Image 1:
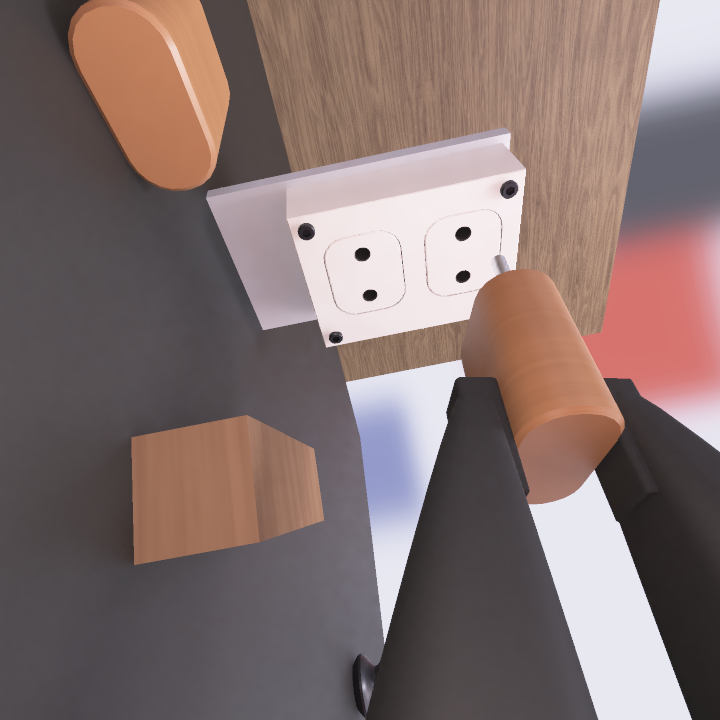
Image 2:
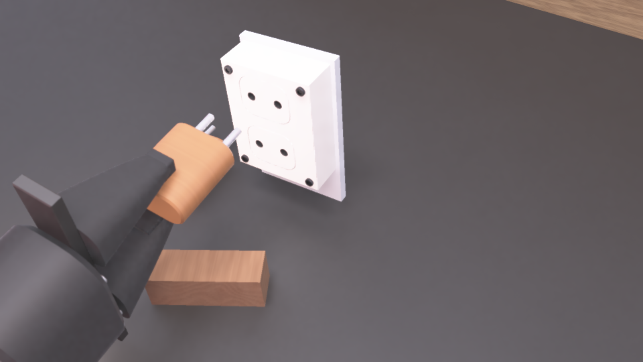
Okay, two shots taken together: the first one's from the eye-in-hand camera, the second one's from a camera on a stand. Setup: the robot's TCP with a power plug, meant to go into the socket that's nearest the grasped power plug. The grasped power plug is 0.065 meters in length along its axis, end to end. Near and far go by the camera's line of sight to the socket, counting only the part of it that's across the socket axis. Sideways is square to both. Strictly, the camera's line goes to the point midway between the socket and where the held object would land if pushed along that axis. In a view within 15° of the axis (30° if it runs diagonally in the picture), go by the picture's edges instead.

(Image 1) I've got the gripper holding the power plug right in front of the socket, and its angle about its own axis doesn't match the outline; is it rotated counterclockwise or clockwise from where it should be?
It's rotated 11° clockwise from where it should be.

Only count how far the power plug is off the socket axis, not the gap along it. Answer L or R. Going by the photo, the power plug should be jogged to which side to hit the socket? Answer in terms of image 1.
L

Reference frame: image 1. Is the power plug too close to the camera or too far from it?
Too close

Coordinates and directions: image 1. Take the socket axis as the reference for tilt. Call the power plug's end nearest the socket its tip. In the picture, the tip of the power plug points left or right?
right

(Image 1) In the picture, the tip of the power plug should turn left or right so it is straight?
left

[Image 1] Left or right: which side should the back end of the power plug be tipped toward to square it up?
Right
